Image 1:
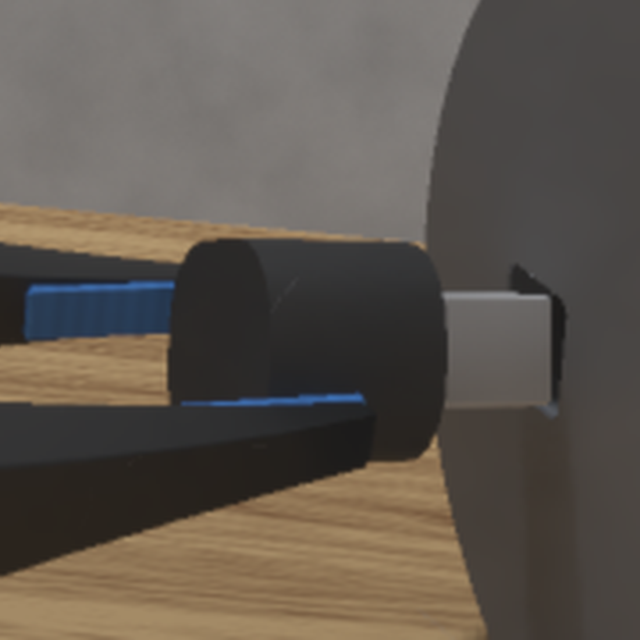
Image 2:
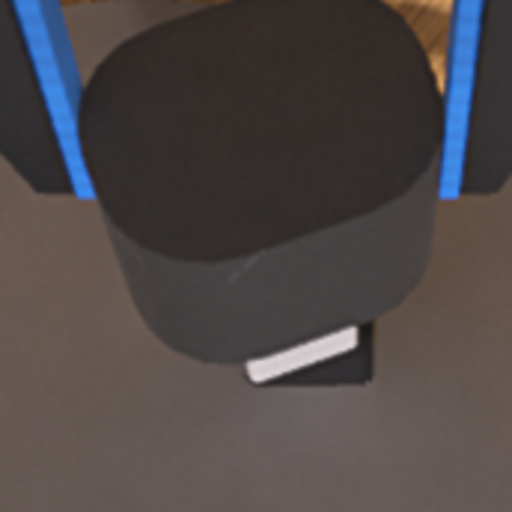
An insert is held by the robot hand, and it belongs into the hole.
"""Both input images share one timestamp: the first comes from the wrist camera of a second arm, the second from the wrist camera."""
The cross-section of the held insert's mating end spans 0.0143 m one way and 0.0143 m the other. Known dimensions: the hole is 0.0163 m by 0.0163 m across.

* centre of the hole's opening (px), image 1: (532, 339)
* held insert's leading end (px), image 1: (526, 348)
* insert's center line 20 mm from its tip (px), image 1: (393, 349)
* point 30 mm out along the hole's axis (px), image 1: (330, 362)
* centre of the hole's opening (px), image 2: (311, 328)
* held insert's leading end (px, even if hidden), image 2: (286, 319)
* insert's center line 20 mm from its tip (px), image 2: (276, 242)
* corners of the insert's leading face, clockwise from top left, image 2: (218, 291), (316, 256), (354, 346), (254, 382)
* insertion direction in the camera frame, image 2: [0.02, 0.36, 0.93]
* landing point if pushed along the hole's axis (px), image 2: (287, 329)
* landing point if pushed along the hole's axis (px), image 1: (543, 347)
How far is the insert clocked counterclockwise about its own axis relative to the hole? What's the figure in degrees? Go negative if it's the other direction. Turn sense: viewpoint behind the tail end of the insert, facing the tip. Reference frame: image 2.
21.1
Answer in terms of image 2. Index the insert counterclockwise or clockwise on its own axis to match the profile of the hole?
clockwise
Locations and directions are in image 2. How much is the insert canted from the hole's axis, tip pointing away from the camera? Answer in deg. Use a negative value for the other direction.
5.8
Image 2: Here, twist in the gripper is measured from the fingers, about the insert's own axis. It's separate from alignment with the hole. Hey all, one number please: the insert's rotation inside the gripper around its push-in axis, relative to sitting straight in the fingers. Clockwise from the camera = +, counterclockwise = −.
-21.2°
